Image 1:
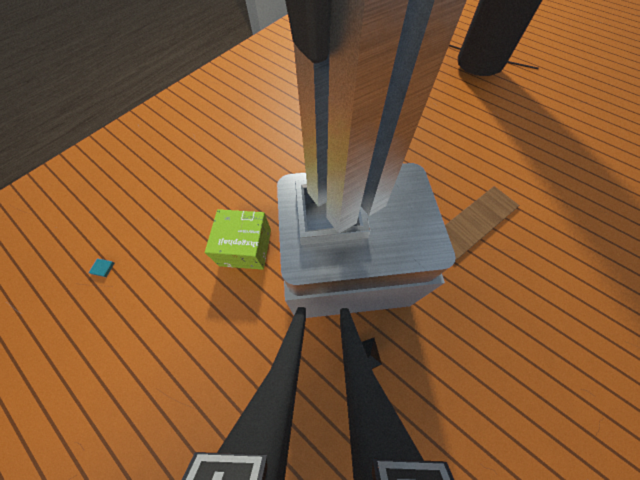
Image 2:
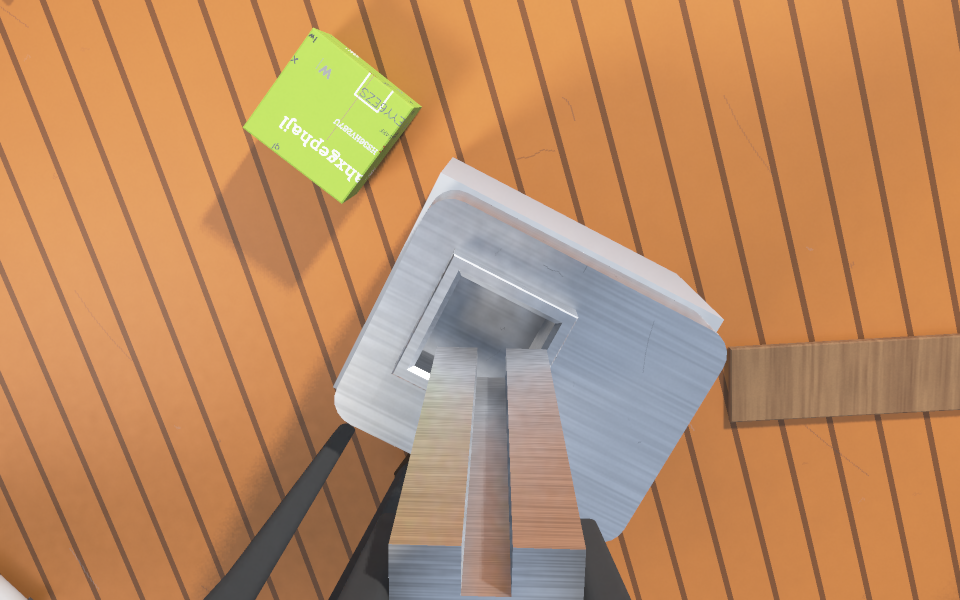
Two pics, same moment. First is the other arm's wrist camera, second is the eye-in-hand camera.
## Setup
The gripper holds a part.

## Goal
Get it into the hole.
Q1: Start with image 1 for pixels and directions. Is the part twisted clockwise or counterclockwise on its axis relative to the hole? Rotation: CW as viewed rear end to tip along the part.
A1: counterclockwise
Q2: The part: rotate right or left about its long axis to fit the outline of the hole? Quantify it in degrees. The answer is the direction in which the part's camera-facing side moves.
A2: 26.3° left
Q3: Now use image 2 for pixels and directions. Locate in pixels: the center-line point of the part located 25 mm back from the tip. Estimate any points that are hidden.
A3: (489,434)
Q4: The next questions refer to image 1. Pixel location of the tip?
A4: (346,199)
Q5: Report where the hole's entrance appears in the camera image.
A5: (330,204)
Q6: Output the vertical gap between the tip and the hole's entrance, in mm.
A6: 16.8
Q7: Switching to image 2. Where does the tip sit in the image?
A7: (490,399)
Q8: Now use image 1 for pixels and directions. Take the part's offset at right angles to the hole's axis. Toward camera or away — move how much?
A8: 6.8 mm away from the camera.
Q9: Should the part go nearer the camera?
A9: No
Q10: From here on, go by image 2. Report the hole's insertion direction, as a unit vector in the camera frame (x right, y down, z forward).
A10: [0.02, -0.22, 0.97]
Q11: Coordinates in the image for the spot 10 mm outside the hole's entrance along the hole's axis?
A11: (483,356)
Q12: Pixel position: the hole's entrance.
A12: (484,346)
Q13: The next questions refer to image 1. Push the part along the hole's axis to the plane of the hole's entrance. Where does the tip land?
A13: (343,215)
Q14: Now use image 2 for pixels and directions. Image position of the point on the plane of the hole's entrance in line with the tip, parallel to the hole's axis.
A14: (490,380)
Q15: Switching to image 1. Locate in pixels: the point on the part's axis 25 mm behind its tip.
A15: (350,167)
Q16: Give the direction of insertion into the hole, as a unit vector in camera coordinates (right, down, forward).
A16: [0.01, 0.43, 0.90]
